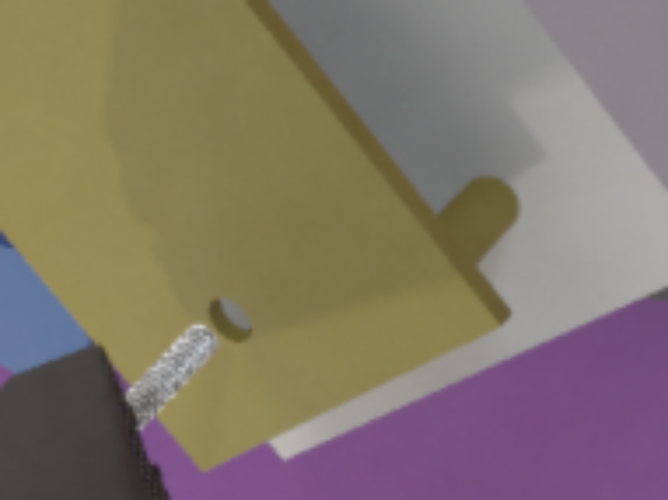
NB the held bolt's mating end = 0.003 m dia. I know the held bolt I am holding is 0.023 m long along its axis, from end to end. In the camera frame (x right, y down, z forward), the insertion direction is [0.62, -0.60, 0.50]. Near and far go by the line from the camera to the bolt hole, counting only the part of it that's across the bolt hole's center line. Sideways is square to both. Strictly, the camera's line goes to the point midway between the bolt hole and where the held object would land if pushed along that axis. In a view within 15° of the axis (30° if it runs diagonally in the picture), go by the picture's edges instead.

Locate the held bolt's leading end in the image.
(205, 337)
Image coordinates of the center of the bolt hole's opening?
(229, 320)
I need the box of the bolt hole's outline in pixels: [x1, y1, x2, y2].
[208, 298, 251, 342]
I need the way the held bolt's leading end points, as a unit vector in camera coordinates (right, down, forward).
[0.60, -0.64, 0.48]
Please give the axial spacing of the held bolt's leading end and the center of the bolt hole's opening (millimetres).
3 mm
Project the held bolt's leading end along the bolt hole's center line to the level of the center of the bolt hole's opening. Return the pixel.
(226, 316)
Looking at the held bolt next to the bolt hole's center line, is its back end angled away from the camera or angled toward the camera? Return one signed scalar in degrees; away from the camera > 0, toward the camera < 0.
1.5
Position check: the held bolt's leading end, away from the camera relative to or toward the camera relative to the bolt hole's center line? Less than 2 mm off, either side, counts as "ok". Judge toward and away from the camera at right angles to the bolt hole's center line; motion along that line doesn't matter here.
ok
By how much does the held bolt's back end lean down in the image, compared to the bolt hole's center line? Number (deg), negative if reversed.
2.5
